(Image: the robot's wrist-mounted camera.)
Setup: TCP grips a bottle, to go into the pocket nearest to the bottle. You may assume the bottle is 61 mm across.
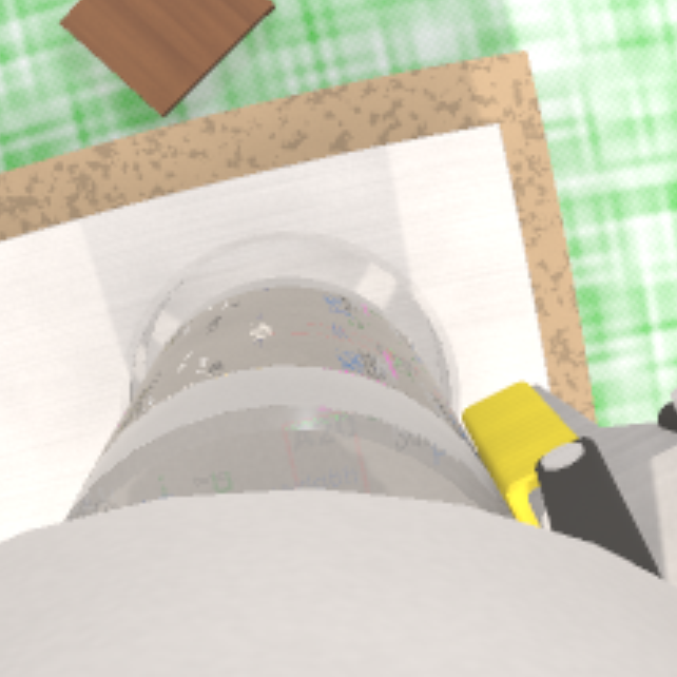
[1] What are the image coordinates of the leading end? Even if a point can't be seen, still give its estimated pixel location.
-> (288, 419)
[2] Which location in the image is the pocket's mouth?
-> (289, 402)
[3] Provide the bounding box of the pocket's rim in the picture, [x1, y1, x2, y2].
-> [130, 241, 450, 554]
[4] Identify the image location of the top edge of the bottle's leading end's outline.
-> (289, 285)
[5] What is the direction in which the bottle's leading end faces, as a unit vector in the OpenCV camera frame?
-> [0.01, -0.39, 0.92]
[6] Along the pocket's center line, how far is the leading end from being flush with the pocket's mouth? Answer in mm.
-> Hard to tell from nearly end-on: about 0 to 12 mm. A look from the side would help.
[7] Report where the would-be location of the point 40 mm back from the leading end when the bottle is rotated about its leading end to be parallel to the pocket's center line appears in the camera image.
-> (283, 471)
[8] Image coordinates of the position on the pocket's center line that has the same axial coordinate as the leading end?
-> (289, 407)
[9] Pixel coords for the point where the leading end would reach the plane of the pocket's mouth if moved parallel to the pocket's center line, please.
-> (289, 414)
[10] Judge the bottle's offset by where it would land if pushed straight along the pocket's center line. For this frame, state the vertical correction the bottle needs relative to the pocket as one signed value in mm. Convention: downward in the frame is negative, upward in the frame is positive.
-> +2.6 mm
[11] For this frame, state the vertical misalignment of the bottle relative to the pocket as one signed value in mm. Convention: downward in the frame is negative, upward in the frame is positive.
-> -2.6 mm
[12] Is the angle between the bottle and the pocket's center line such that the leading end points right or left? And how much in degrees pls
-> Left, 1.3°
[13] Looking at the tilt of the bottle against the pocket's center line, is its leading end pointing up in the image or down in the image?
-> Up
